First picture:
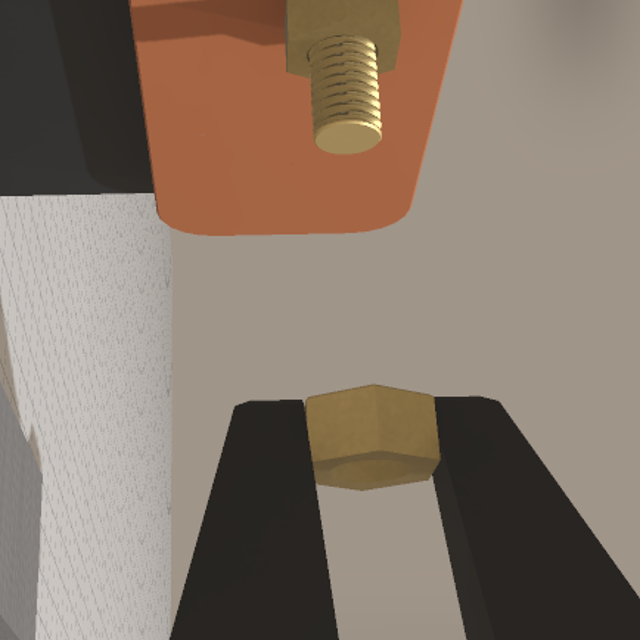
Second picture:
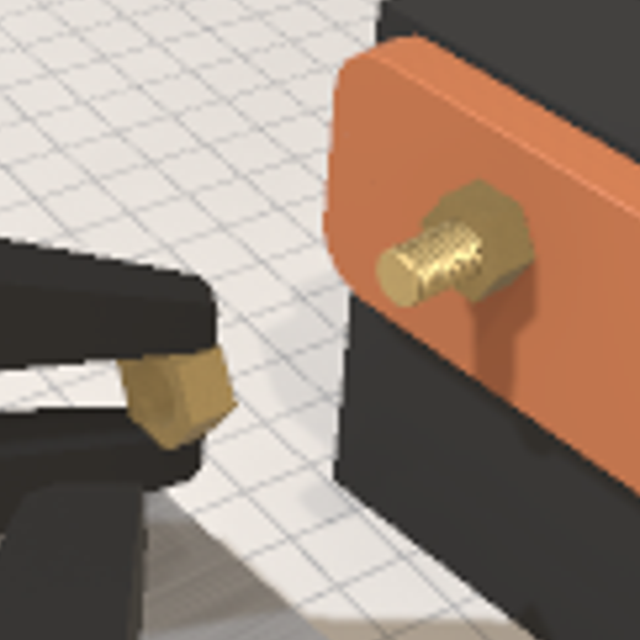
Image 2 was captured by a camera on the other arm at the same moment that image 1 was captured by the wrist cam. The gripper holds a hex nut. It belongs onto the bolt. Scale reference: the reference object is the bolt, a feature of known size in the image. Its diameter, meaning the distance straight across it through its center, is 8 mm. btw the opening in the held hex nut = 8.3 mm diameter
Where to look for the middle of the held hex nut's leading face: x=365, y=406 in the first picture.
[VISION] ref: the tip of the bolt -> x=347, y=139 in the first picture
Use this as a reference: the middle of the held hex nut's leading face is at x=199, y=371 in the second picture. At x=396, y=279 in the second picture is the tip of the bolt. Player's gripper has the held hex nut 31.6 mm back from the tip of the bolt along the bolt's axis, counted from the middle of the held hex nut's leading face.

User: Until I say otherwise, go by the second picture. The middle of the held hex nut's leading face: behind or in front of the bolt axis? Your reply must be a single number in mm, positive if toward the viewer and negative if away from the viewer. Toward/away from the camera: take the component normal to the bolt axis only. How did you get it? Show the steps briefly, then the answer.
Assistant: The second picture: leading end at x=199, y=371, bolt at x=396, y=279
The first picture: leading end at x=365, y=406, bolt at x=347, y=139
Let g be the gap along the axis, d the offset away from the second picture's camera, and s the offset downward in the second picture
s ≈ -0.5 mm
In the second picture it looks 25.6 mm out along the axis: 0.8 g + 0.6 d = 25.6
In the first picture it looks 27.5 mm out along the axis: 0.88 g - 0.36 d + 0.31 s = 27.5
Solving: g = 31.6 mm, d = 0.5 mm
=> -0.5
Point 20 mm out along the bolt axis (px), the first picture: x=358, y=304
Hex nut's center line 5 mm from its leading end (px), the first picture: x=369, y=454
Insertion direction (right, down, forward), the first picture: [0.00, -0.90, 0.43]
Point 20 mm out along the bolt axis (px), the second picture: x=277, y=338
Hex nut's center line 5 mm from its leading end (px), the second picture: x=165, y=386
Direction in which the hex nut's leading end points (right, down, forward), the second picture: [0.75, -0.30, 0.59]
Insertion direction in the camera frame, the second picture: [0.74, -0.32, 0.59]
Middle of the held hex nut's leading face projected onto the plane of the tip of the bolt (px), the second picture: x=392, y=277
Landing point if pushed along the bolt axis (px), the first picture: x=348, y=136
